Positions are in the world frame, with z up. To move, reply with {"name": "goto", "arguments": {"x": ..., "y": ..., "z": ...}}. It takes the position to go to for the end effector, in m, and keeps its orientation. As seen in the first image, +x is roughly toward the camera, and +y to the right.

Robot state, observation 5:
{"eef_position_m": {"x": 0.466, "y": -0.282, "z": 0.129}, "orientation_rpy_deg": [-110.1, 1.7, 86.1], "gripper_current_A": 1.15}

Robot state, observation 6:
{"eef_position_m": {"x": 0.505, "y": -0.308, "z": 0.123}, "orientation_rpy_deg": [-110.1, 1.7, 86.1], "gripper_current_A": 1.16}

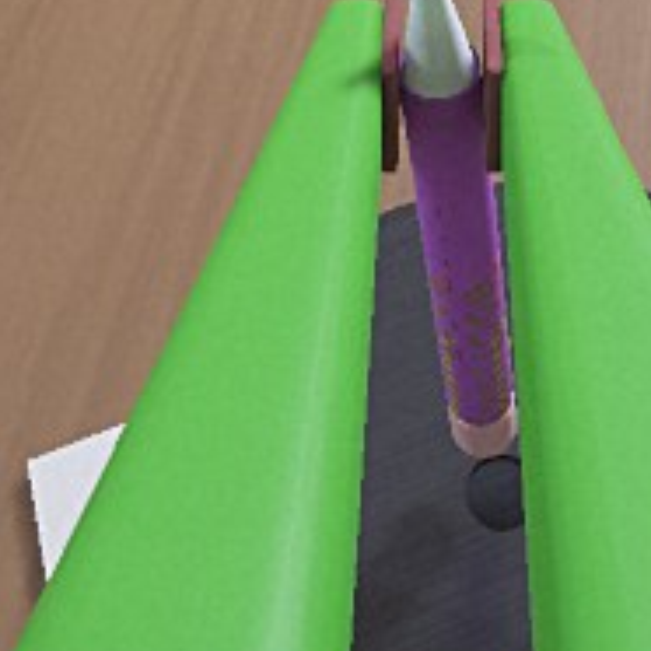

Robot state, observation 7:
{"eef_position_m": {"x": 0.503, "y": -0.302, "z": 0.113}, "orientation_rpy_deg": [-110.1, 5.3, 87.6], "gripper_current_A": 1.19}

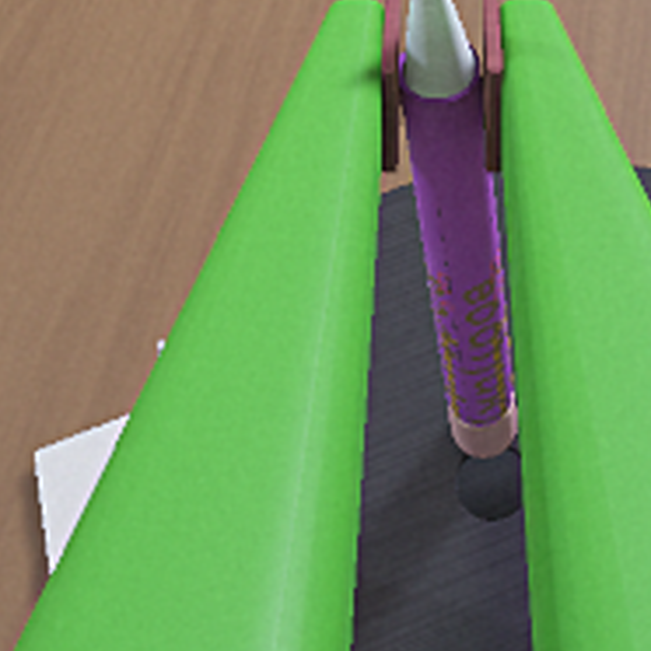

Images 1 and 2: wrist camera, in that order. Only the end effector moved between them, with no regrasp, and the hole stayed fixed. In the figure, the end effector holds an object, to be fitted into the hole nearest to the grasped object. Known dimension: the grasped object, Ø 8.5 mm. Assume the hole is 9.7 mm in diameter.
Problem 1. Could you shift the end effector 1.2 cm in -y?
{"name": "goto", "arguments": {"x": 0.503, "y": -0.314, "z": 0.113}}
